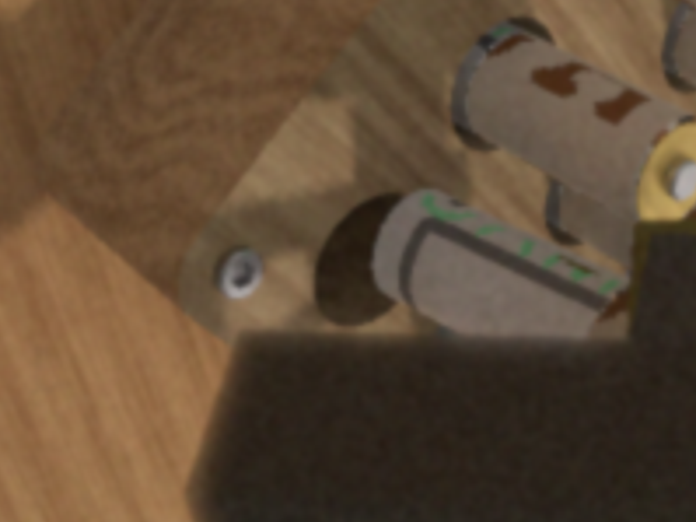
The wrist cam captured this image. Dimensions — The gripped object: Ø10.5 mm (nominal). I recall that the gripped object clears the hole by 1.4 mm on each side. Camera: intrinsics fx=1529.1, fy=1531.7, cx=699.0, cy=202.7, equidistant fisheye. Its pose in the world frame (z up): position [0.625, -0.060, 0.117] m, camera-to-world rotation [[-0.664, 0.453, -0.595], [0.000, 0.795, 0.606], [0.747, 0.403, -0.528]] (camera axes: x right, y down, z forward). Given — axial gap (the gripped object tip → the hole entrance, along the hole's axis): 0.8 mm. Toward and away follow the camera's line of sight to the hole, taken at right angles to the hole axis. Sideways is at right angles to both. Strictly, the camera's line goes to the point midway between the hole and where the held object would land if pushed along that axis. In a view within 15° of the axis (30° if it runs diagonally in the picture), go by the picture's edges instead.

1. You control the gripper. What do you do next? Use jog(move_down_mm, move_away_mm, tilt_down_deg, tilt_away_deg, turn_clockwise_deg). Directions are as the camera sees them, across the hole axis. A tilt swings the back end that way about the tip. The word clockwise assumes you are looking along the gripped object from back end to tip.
jog(3.4, -1.9, 6, -5, 0)
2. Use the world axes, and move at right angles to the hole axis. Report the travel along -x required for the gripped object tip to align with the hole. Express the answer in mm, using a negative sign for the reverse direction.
-4
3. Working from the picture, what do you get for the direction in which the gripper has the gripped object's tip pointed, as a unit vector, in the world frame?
[0.14, -0.01, -0.99]
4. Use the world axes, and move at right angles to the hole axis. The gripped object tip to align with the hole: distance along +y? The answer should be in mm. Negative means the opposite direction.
0
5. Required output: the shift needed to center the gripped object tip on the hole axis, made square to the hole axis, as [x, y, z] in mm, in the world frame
[3.9, 0.4, 0.0]
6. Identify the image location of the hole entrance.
[372, 261]
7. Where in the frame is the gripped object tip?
[409, 241]
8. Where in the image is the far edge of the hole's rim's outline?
[411, 286]
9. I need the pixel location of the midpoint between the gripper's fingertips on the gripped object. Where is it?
[684, 327]
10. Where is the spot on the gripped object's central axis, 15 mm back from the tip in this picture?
[538, 304]
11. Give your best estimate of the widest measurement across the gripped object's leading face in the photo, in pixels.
111
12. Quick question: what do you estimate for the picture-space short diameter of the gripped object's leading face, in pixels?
64
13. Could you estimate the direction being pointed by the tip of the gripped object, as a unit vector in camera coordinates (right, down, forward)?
[-0.83, -0.35, 0.44]
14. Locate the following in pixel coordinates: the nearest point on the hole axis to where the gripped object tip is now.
[377, 264]
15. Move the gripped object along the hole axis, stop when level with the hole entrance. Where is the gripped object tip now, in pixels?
[404, 237]
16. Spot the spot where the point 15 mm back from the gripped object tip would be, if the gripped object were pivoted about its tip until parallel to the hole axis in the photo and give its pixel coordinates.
[522, 315]
